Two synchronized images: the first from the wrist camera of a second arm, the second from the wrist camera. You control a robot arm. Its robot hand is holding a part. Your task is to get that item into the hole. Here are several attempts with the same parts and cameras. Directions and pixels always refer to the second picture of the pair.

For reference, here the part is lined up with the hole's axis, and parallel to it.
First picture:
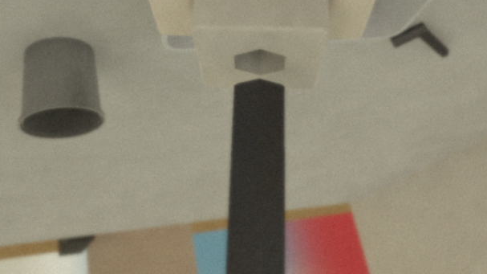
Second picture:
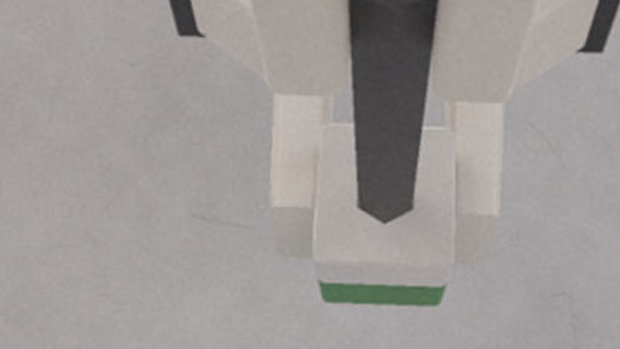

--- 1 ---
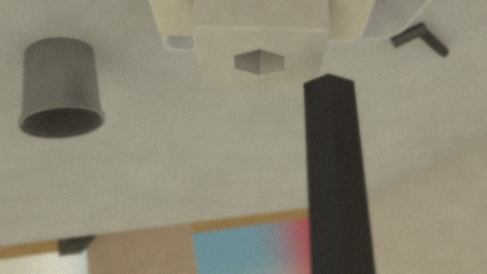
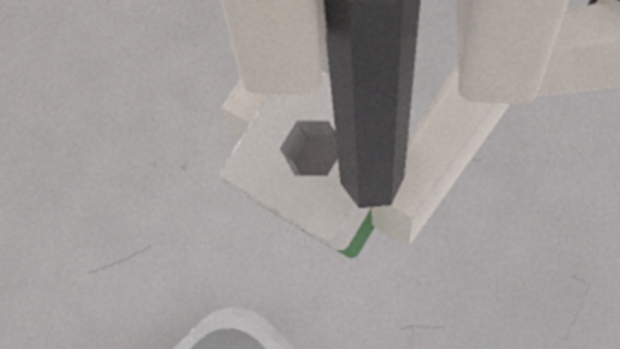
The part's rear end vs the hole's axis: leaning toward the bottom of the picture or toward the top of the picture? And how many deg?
10° up
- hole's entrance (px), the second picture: [311, 148]
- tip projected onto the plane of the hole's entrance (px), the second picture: [375, 186]
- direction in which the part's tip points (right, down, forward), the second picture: [-0.03, 0.36, 0.93]

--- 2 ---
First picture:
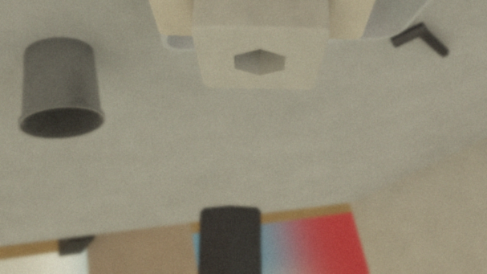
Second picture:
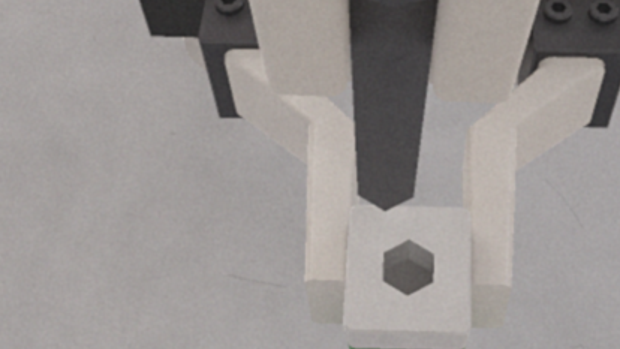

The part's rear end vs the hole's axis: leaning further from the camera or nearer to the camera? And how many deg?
2° nearer
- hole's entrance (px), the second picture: [408, 267]
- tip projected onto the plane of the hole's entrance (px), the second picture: [388, 237]
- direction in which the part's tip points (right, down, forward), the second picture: [-0.03, 0.36, 0.93]

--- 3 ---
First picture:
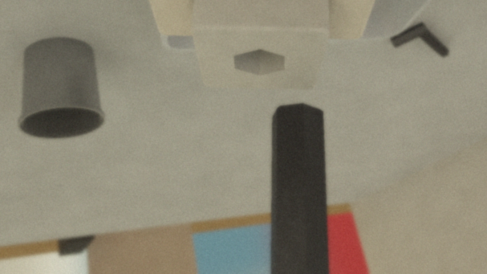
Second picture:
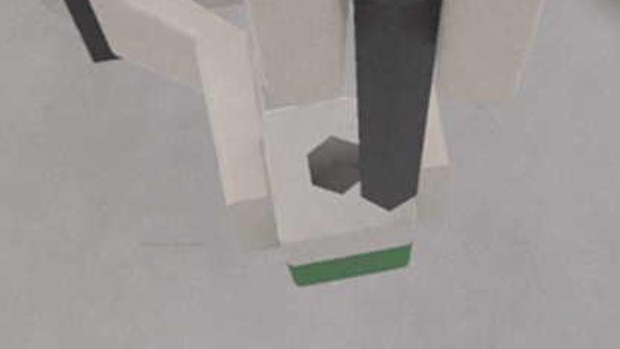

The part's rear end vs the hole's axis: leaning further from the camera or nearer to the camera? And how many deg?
0°
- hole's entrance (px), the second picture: [336, 164]
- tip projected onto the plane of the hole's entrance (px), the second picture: [387, 195]
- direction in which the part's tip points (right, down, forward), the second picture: [-0.03, 0.36, 0.93]
